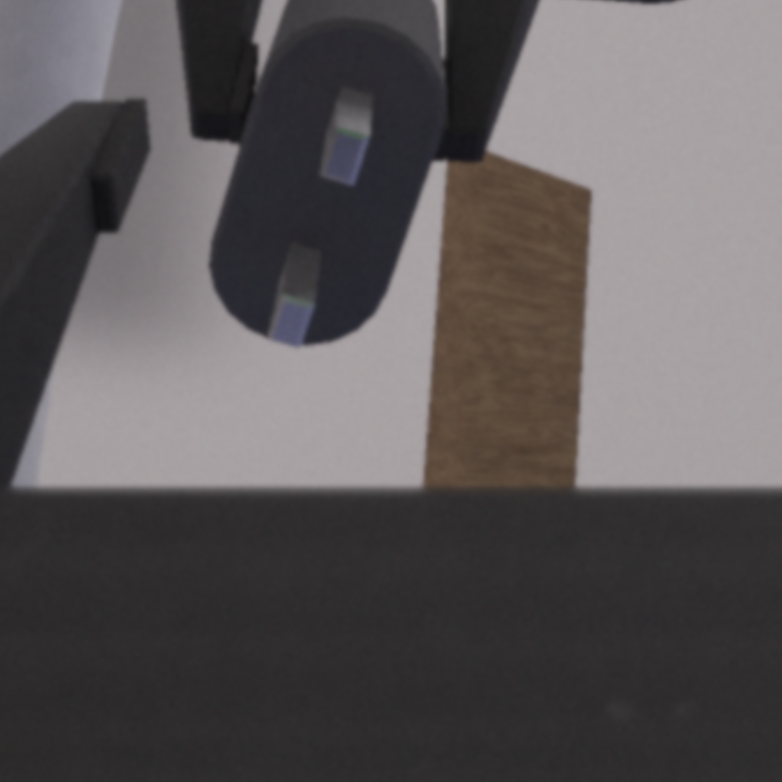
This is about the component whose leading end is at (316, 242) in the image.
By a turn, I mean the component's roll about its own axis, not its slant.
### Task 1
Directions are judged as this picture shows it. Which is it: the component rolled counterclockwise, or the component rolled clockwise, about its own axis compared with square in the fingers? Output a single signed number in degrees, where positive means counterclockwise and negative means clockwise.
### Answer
-12.5
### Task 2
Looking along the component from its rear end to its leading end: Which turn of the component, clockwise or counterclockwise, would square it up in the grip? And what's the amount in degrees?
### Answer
clockwise, 12.5 degrees
